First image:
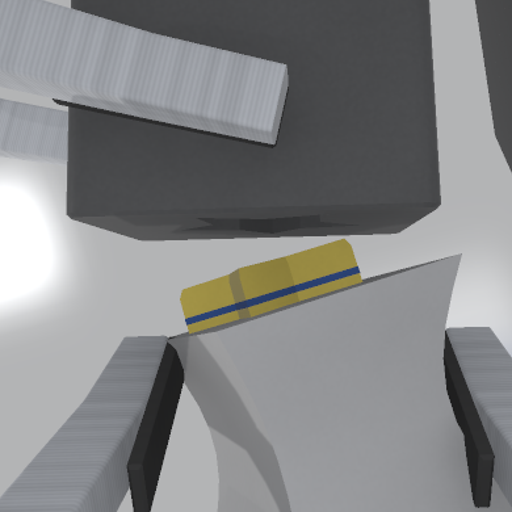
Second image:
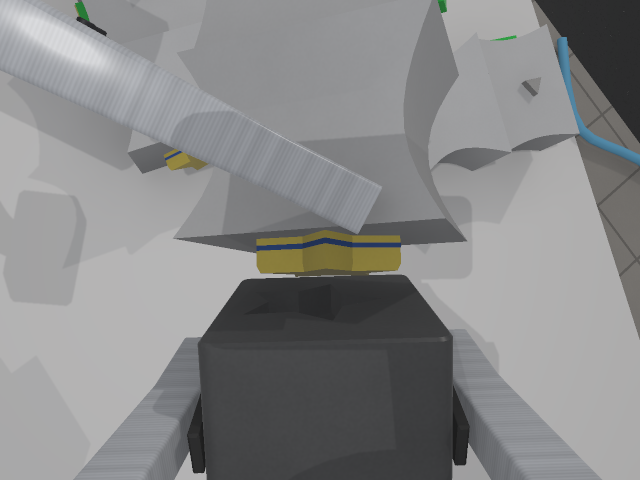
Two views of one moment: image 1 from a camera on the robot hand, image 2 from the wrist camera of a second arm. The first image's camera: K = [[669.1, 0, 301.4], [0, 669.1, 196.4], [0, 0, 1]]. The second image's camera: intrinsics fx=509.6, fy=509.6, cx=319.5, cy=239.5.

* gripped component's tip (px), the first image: [269, 263]
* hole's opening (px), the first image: [267, 225]
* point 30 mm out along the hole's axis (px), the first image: [271, 407]
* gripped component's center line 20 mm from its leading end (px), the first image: [302, 375]
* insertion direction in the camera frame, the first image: [-0.03, -0.99, 0.14]
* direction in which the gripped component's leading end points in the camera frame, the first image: [-0.29, -0.95, 0.12]
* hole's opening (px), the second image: [308, 300]
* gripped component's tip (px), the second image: [329, 273]
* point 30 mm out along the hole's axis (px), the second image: [304, 168]
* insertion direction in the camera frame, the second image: [0.03, 0.99, 0.14]
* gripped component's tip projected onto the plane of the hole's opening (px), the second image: [330, 300]
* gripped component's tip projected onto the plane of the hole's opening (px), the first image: [268, 227]
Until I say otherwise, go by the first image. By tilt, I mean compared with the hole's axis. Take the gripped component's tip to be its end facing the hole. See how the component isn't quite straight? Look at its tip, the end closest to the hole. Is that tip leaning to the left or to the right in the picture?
Left
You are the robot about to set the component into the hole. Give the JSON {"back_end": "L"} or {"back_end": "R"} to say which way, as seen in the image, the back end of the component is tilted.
{"back_end": "R"}
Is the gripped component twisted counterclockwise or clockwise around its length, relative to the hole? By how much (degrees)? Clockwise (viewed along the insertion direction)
21 degrees clockwise
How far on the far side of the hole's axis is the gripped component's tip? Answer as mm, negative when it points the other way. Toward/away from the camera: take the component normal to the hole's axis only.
4.9
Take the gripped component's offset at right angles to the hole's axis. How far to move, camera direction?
4.9 mm toward the camera.
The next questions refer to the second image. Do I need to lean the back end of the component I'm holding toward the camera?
Yes.
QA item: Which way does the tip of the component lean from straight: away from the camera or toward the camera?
The tip leans 15° toward the camera.
